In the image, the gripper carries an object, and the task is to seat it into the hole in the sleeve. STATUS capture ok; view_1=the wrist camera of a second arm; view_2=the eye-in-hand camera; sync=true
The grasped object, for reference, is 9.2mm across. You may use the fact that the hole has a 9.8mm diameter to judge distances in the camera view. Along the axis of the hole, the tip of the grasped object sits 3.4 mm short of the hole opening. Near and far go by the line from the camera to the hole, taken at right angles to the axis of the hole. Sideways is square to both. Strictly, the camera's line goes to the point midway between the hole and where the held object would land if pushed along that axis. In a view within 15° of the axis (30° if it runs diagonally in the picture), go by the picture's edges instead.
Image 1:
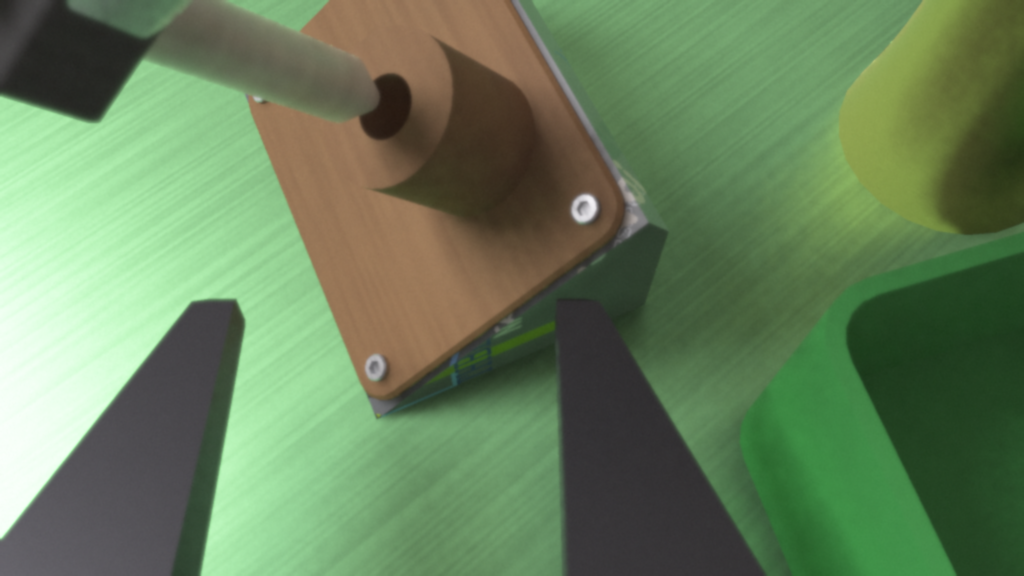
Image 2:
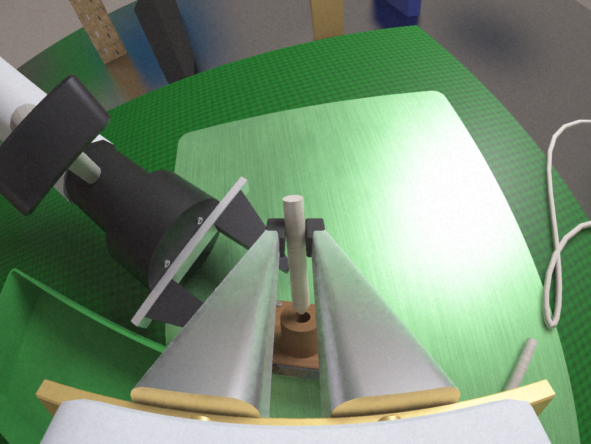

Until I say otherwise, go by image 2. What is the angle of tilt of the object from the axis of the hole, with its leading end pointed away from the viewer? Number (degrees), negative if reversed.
-1
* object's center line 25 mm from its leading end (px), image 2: (298, 274)
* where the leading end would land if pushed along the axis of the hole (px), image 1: (385, 105)
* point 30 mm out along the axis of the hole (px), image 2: (301, 271)
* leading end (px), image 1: (369, 98)
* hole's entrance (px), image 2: (301, 316)
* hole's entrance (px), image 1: (384, 106)
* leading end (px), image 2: (301, 312)
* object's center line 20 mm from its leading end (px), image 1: (260, 57)
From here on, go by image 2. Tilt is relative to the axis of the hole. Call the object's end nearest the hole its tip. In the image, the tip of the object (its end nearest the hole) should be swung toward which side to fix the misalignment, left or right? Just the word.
left
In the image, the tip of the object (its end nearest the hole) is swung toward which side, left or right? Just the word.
right
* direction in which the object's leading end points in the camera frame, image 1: [0.52, 0.07, 0.85]
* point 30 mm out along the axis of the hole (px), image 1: (213, 32)
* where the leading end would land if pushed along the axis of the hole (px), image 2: (301, 317)
